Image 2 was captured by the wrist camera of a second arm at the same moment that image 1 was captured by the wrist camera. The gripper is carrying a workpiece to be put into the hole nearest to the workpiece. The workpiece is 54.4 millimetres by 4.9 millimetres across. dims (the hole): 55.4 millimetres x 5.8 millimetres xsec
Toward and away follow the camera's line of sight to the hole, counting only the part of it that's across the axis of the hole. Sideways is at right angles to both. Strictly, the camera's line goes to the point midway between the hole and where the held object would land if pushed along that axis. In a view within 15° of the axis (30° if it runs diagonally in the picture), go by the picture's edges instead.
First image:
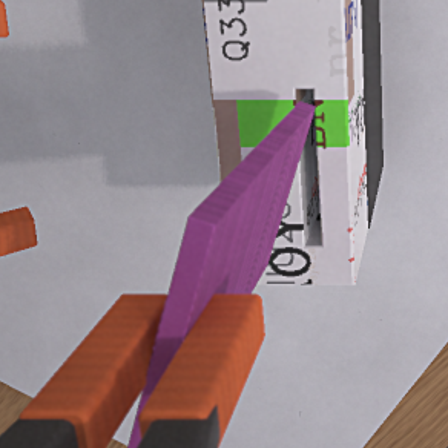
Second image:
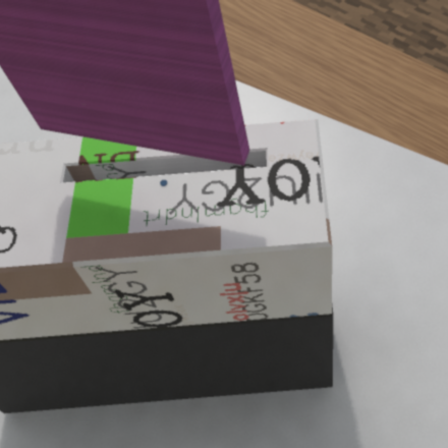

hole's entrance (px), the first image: (308, 170)
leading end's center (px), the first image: (283, 186)
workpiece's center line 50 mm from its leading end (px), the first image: (214, 283)
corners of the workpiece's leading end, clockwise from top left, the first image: (300, 101), (316, 106), (267, 265), (252, 260)
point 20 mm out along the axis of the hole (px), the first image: (293, 199)
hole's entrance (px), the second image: (165, 165)
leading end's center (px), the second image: (143, 139)
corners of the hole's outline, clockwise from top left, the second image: (65, 164), (265, 149), (266, 165), (62, 181)
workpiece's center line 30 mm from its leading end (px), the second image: (101, 45)
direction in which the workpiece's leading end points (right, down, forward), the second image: [0.06, 0.50, 0.87]
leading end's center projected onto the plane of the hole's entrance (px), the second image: (157, 178)
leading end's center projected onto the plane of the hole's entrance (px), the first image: (295, 165)
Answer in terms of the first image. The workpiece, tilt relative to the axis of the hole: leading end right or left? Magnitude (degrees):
right, 2 degrees
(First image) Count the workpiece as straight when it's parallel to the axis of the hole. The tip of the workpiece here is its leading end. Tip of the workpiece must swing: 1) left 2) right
1
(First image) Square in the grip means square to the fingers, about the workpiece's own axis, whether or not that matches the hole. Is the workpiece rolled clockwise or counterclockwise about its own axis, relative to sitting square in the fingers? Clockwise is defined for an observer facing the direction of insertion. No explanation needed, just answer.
clockwise
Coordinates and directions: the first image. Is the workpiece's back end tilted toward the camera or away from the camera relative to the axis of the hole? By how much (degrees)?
0 degrees
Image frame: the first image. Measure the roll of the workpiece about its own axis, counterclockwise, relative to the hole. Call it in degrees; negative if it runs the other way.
-19
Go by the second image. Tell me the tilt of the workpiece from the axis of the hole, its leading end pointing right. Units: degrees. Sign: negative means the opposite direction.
+2
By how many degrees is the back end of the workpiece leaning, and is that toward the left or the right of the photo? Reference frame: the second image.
2°, toward the left.
